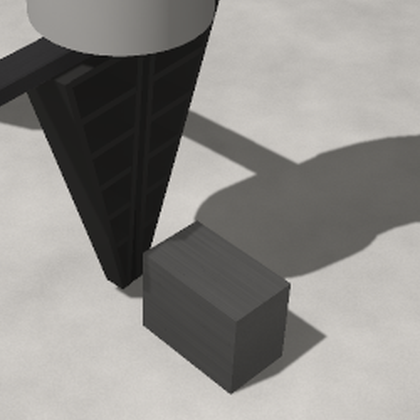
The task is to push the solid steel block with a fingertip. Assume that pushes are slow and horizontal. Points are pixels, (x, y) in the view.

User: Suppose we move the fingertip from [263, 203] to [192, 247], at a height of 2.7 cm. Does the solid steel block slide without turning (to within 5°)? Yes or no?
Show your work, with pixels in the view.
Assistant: In the view, it goes mostly left.
The center of mass is at [213, 305]. Projected to the push's height, it's at [214, 283].
The push's line passes above the center of mass.
Pushing left, above the center of mass, turns it counterclockwise.
Answer: No
